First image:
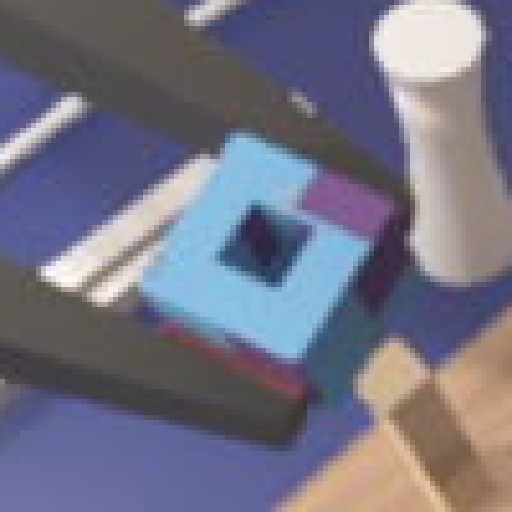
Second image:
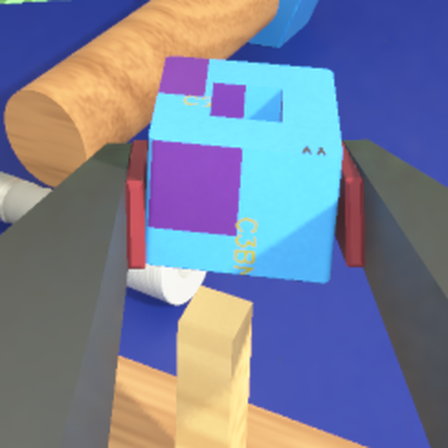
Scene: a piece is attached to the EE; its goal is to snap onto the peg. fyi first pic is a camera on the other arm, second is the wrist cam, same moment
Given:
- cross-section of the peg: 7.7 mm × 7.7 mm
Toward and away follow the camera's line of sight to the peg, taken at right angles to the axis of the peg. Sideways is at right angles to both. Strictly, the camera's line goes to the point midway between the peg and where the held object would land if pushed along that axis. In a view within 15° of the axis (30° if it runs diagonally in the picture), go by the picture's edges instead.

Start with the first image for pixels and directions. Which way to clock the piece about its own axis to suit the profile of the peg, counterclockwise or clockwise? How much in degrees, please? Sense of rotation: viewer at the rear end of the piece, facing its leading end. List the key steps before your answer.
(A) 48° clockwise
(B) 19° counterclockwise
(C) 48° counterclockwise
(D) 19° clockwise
Across its leading end, its midline runs from [257, 382] to [351, 235]
Matched to the peg, that would run from [235, 367] to [373, 249]
So it's rolled about 19° counterclockwise
Answer: D
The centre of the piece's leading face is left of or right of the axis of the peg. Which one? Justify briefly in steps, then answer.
Leading end at [305, 308], peg at [390, 374]
Gap along the axis ≈ 18.4 mm
Pushed straight on, it lands at [351, 378]
Its miss has a component of 34.9 px left
Scale that way ≈ 7.86 px/mm
Offset = 34.9 / 7.86 = 4.4 mm
Answer: Left
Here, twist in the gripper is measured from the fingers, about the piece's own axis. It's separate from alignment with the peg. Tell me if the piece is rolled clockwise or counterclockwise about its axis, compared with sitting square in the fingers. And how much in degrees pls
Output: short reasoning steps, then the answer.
Across its leading end, its midline runs from [257, 382] to [351, 235]
Square in the fingers, that would run from [263, 385] to [345, 232]
So it's rolled about 5° clockwise
Answer: 5° clockwise
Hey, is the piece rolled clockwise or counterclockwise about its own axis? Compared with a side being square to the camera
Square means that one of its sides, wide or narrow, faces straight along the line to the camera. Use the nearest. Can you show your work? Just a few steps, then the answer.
Across its leading end, its midline runs from [257, 382] to [351, 235]
Square to the camera, that would run from [226, 354] to [383, 261]
So it's rolled about 30° counterclockwise
Answer: Counterclockwise
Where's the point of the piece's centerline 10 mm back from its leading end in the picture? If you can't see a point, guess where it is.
[281, 269]
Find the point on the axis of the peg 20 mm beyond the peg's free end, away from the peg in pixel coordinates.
[342, 297]
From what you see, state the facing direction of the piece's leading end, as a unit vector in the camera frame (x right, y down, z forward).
[0.08, 0.34, 0.94]
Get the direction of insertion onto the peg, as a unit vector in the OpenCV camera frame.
[0.14, 0.39, 0.91]
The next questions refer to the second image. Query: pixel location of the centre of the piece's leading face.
[238, 220]
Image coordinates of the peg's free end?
[215, 312]
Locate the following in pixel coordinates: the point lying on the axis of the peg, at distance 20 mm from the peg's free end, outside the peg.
[219, 186]
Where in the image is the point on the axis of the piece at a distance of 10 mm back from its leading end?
[243, 148]
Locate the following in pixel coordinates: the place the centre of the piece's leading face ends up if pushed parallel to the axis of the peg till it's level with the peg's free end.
[233, 339]
